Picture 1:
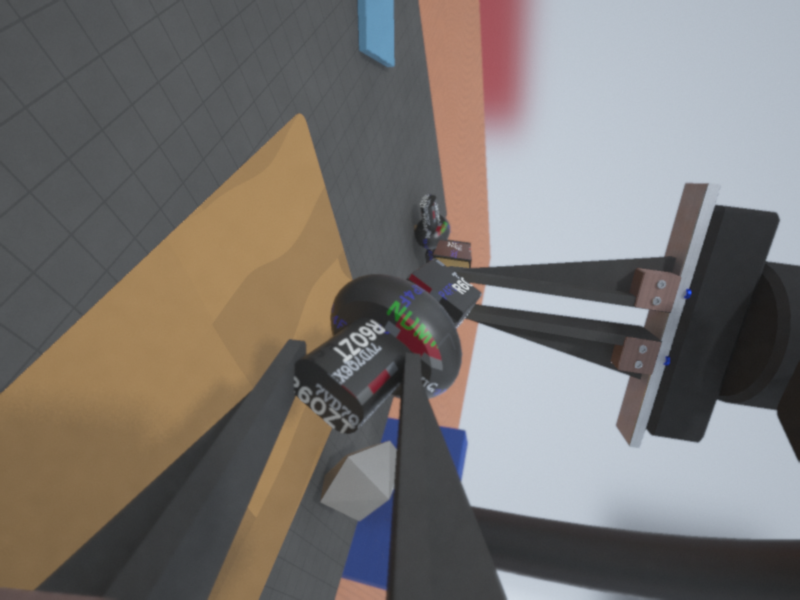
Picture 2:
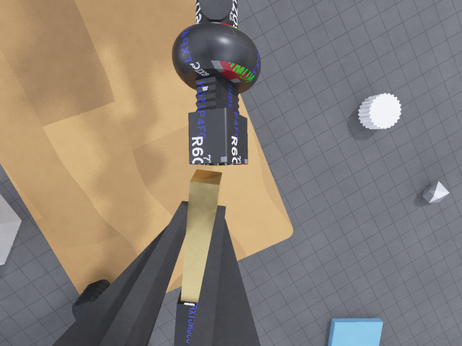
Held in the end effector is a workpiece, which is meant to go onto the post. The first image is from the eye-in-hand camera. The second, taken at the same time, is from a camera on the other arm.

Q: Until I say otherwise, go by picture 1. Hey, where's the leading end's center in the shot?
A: (447, 292)

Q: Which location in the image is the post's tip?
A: (445, 300)

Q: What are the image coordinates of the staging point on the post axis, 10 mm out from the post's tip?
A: (444, 306)

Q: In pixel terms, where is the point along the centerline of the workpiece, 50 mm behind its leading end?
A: (395, 336)

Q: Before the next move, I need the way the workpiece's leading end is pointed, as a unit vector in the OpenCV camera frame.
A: [0.44, -0.34, 0.83]

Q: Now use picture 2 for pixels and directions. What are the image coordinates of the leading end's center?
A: (220, 164)

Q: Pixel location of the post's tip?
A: (207, 176)

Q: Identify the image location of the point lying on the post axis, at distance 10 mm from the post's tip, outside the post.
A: (209, 157)

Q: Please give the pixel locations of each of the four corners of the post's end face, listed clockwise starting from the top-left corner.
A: (196, 169), (222, 172), (219, 185), (189, 181)

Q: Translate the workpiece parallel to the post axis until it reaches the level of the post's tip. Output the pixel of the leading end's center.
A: (218, 178)

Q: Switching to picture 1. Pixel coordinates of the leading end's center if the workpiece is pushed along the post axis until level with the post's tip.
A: (447, 288)

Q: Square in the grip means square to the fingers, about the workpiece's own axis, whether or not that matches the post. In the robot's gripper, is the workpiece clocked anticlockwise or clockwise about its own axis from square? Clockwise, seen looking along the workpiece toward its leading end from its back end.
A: Clockwise

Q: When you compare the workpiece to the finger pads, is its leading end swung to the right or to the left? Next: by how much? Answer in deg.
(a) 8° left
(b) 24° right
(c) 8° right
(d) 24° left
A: b

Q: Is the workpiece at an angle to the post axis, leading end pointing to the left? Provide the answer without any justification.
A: No

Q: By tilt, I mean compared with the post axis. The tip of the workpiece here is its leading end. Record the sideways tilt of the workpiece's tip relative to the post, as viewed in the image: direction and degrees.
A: Right, 19°

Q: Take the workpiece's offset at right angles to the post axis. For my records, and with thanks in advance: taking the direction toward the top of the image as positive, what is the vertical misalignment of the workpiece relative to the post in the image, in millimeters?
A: +5.9 mm

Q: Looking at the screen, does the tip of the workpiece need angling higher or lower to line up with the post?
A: Lower

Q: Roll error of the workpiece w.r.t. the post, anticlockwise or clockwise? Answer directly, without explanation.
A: Clockwise

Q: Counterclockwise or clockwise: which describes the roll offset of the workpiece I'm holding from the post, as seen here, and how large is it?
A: Clockwise, 25°.

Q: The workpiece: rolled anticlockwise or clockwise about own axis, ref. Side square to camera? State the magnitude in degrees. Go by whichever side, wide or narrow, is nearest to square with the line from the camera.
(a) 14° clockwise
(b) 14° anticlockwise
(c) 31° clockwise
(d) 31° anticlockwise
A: b

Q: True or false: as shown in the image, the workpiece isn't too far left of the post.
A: True

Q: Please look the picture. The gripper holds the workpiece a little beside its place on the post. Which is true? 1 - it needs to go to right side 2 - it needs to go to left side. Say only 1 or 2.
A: 2

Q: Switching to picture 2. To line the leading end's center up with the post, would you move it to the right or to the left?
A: Left

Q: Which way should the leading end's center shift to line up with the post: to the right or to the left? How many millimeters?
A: Left, 6.0 mm
